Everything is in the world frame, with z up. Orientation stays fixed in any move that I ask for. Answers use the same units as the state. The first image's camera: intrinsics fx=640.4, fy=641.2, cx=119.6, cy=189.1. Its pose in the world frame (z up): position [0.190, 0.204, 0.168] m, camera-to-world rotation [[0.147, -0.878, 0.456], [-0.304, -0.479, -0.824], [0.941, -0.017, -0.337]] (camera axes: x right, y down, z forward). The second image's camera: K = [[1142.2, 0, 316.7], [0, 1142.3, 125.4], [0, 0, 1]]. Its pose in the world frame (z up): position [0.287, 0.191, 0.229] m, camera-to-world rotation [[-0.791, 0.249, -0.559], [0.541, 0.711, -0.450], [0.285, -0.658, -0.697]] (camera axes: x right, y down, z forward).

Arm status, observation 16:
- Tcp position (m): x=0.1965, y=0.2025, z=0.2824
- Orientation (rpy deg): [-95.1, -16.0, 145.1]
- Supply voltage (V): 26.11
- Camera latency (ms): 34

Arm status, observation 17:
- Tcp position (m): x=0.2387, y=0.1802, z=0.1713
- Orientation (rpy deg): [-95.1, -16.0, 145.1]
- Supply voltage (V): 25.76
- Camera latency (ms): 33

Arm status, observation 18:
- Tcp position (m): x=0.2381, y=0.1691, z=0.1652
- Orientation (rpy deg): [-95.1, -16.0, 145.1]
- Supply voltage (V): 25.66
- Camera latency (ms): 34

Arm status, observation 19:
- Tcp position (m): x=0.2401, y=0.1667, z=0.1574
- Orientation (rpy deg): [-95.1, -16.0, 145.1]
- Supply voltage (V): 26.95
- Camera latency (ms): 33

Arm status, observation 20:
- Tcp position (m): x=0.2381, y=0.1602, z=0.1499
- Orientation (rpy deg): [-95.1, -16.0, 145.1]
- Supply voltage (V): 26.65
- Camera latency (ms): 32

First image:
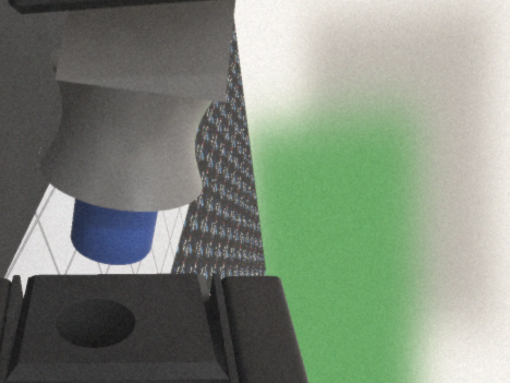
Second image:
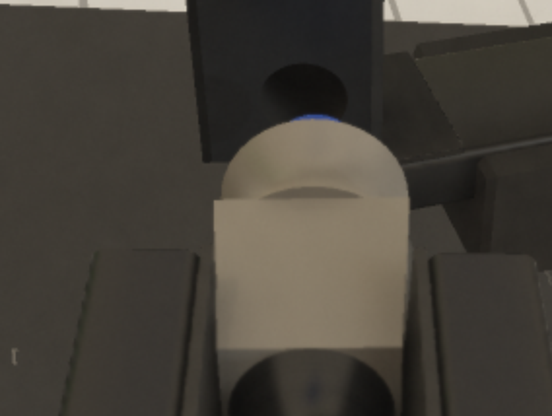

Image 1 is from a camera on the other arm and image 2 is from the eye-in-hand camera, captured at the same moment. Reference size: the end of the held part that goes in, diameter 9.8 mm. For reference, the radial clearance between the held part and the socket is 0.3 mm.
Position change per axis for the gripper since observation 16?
x=0.0416, y=-0.0423, z=-0.1325
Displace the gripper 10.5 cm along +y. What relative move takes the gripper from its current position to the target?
x=0.0000, y=0.1050, z=0.0000
